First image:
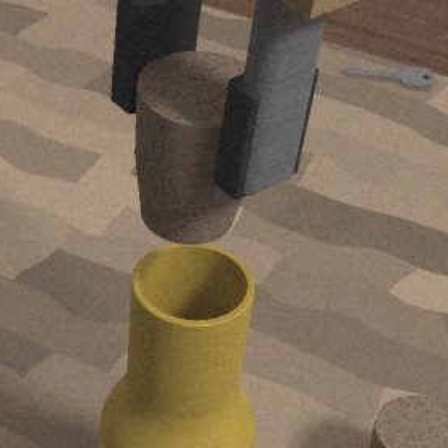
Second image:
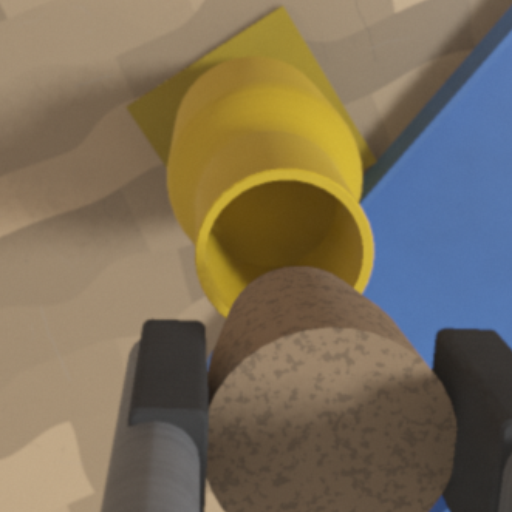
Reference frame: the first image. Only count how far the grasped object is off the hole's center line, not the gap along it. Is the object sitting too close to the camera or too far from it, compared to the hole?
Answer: Too close
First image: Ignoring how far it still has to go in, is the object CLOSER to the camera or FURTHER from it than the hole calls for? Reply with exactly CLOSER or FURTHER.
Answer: CLOSER
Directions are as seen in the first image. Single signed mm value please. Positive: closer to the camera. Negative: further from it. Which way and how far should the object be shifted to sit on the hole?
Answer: -4.0
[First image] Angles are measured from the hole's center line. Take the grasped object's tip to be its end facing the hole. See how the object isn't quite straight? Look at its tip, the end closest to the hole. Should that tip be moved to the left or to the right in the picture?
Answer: Right
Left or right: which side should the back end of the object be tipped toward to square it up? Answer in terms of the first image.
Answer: Left
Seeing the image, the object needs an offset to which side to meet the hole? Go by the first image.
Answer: The right
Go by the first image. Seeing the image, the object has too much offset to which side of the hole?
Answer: The left
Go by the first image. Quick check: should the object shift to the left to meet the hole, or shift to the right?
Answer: It should shift to the right.
